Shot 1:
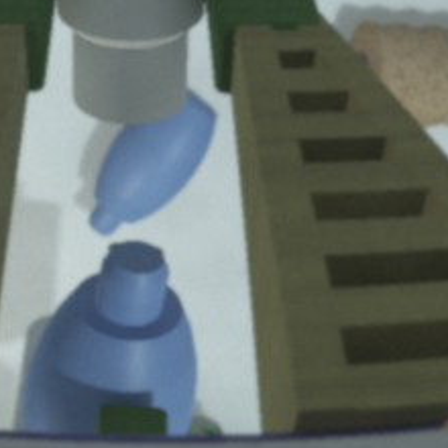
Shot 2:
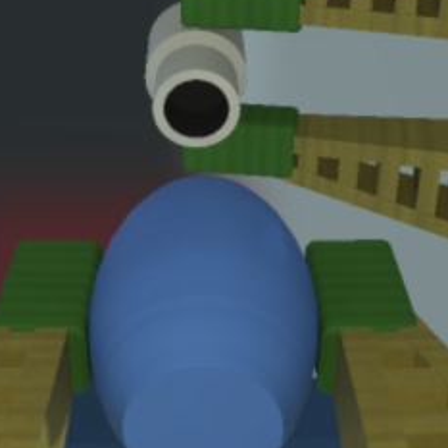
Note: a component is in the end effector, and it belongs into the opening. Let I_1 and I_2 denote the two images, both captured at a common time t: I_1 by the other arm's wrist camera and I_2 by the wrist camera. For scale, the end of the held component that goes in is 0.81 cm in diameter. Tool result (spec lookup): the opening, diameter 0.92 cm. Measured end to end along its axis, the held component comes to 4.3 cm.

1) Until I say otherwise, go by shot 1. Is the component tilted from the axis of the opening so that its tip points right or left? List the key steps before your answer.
Tip at [137, 256]
20 mm back along its center line: [113, 374]
If it were straight, that would be at [133, 376]
The difference has a component of 20.1 px left
At about 7.99 px/mm, that's 20.1 / 7.99 = 2.5 mm
Its tail end leans asin(2.5 / 20) = 7° that way, so its tip points right
Answer: Right
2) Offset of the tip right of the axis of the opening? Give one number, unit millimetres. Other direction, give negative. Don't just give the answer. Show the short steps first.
Tip at [137, 256], opening at [129, 95]
Gap along the axis ≈ 21.1 mm
Pushed straight in, it lands at [141, 99]
Its miss has a component of 12.2 px right
Scale that way ≈ 9.47 px/mm
Offset = 12.2 / 9.47 = 1.3 mm
Answer: 1.3
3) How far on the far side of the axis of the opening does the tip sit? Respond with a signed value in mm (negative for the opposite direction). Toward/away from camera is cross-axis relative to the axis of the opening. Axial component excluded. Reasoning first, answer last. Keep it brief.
Shot 1: tip at [137, 256], opening at [129, 95]
Shot 2: tip at [203, 200], opening at [196, 109]
Let g be the gap along the axis, d the offset away from shot 1's camera, and s the offset to the right in shot 1
s ≈ 1.3 mm
In shot 1 it looks 18.9 mm out along the axis: 0.87 g - 0.49 d = 18.9
In shot 2 it looks 0.9 mm across the axis (right is positive): -1.0 d + 0.01 s = 0.9
Solving: g = 21.2 mm, d = -0.9 mm
Answer: -0.9
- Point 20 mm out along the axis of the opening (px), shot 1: [126, 244]
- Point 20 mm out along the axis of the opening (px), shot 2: [196, 186]
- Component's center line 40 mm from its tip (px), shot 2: [203, 410]
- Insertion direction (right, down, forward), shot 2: [0.05, -0.52, 0.85]
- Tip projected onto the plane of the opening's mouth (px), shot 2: [202, 117]
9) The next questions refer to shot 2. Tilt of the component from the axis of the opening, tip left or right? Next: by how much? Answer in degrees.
0°
